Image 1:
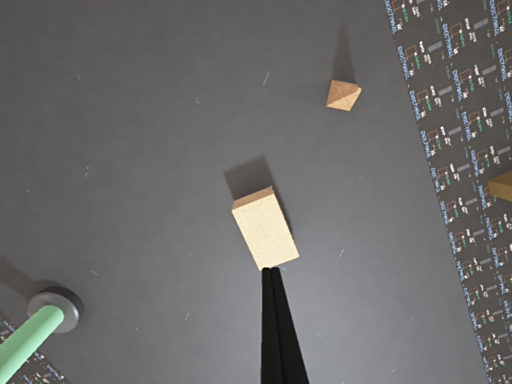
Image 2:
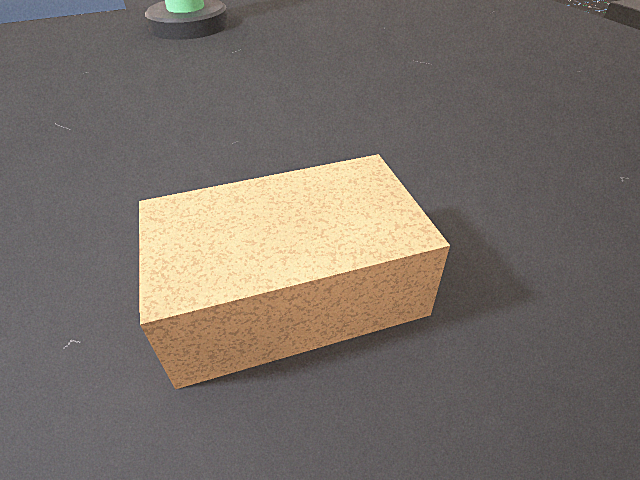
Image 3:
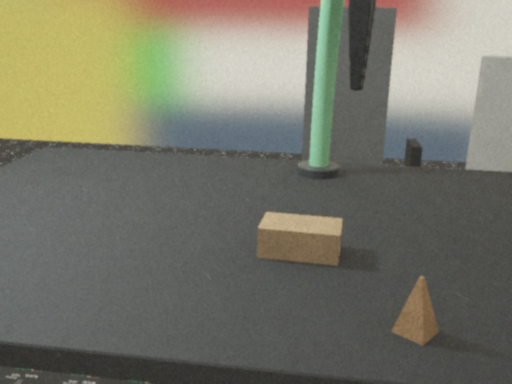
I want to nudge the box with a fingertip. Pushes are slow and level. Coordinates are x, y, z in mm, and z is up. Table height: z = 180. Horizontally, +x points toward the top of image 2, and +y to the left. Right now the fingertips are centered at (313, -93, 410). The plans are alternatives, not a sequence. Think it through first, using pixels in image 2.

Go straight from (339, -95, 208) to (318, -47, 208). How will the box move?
Center of mass: (287, 259)
Path: (430, 204) to (328, 236)
Looking along the push, its line passes 1 mm left of the center of mass.
That leaves almost no lever to turn it.
Answer: It slides along with almost no turn.

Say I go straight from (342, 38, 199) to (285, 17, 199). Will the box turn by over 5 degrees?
Center of mass: (287, 259)
Path: (155, 219) to (166, 313)
Looking along the push, its line passes 53 mm right of the center of mass.
Pushing on the right turns it counterclockwise.
Answer: Yes.

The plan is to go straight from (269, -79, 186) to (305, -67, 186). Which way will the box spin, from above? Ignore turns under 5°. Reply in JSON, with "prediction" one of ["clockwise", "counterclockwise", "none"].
Center of mass: (287, 259)
Path: (414, 366) to (375, 292)
Looking along the push, its line passes 35 mm right of the center of mass.
Pushing on the right turns it counterclockwise.
Answer: {"prediction": "counterclockwise"}
